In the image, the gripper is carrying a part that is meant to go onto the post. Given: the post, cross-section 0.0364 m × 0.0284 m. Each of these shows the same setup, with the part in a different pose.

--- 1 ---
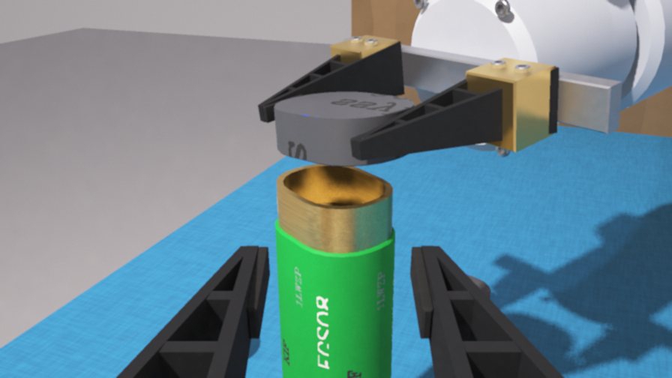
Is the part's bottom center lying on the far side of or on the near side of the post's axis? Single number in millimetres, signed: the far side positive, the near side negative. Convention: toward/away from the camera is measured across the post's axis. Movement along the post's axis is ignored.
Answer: 1.0
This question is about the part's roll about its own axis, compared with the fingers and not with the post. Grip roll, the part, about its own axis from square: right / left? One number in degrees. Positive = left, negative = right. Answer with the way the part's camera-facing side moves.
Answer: -8.0
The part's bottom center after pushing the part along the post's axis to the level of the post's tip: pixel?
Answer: (345, 182)
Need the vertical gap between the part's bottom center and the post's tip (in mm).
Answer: 11.0 mm

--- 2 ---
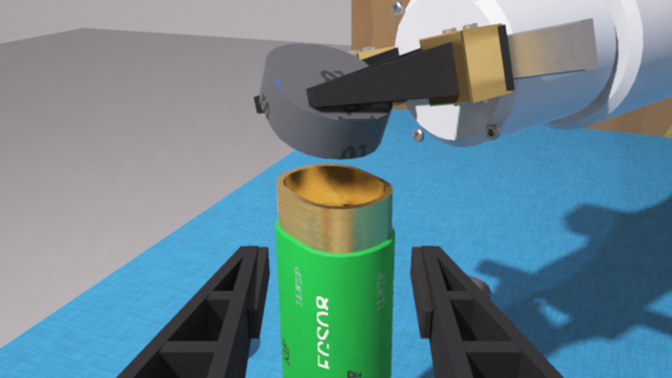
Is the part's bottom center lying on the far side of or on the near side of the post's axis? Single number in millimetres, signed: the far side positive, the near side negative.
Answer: 5.6
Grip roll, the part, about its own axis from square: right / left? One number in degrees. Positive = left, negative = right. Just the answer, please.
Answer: 12.6
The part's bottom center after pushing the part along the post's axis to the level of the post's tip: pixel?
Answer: (320, 177)
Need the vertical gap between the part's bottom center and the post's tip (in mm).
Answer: 18.8 mm

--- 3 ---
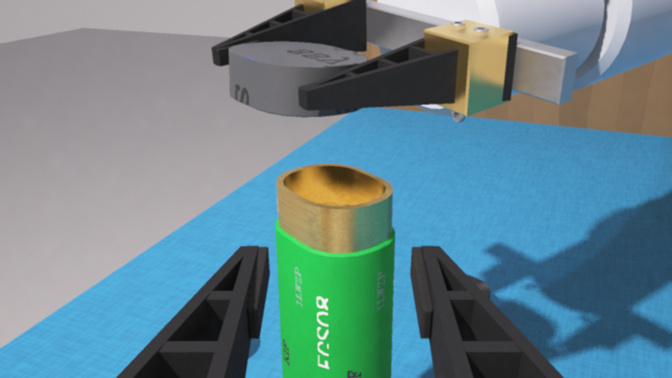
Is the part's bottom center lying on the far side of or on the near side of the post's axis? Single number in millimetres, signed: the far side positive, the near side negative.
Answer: 2.7
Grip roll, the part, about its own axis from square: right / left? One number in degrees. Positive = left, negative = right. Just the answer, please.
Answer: 0.0
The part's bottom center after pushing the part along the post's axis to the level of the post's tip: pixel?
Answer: (299, 181)
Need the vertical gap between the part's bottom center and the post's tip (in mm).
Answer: 25.2 mm

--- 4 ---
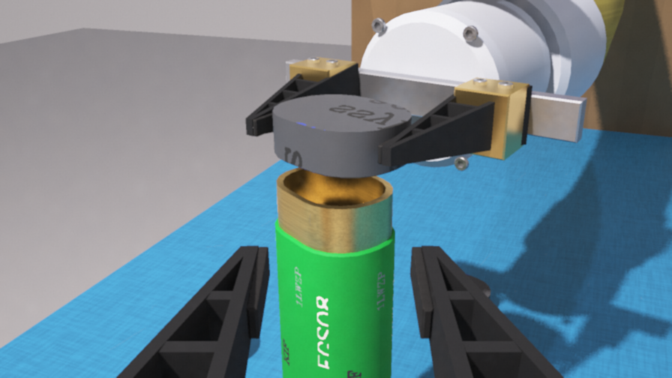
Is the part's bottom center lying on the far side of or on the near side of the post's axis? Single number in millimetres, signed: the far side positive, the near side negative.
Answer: 2.2
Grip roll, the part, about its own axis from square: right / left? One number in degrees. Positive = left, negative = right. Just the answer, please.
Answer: 11.8
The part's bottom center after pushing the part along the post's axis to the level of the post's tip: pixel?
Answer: (341, 181)
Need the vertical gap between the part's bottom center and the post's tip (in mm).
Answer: 8.7 mm

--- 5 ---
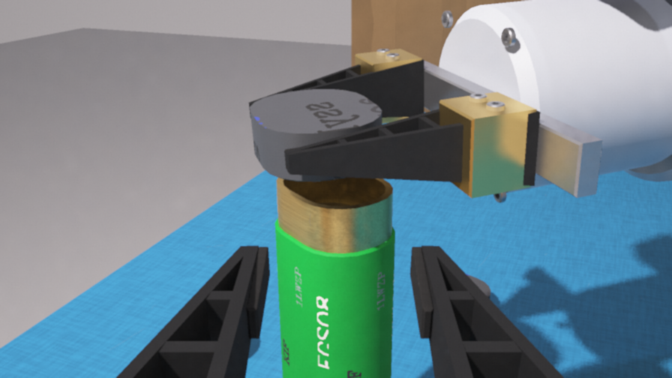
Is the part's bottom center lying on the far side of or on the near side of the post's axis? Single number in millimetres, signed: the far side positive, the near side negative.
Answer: -6.2
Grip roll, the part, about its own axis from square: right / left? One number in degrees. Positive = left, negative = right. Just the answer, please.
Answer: 0.0
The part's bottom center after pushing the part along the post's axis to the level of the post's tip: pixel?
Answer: (317, 192)
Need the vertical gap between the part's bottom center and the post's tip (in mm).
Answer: 11.9 mm

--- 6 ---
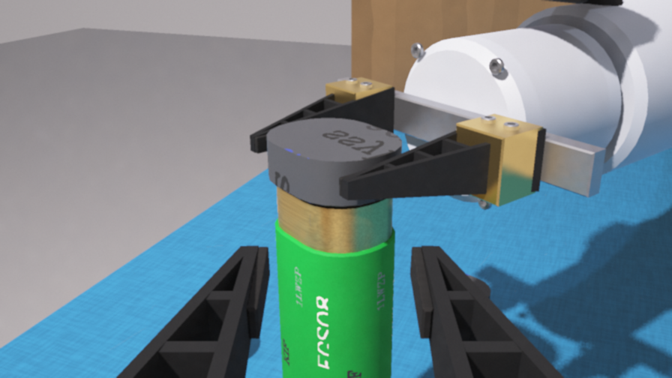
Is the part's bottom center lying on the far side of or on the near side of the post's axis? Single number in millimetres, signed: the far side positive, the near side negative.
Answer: 0.0
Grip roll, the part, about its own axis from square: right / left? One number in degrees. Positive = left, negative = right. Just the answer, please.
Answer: 0.0
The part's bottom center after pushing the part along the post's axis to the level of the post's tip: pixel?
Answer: (333, 184)
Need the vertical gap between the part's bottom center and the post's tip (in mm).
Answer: 1.6 mm

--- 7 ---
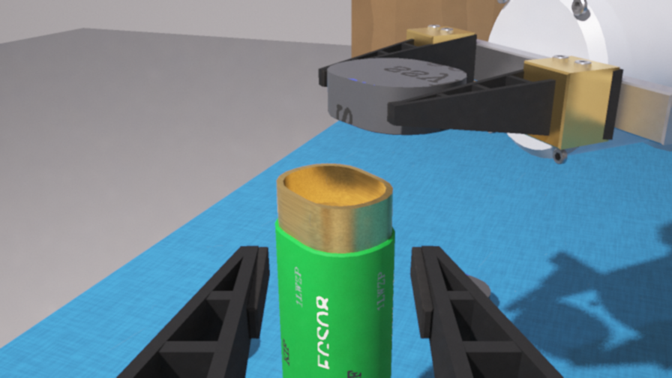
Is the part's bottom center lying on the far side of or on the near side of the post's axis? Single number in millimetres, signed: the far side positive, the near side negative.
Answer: 5.2
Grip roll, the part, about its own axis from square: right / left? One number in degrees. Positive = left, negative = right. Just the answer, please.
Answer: -11.5
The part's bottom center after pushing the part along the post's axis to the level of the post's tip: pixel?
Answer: (392, 178)
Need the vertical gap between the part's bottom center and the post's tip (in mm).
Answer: 19.6 mm
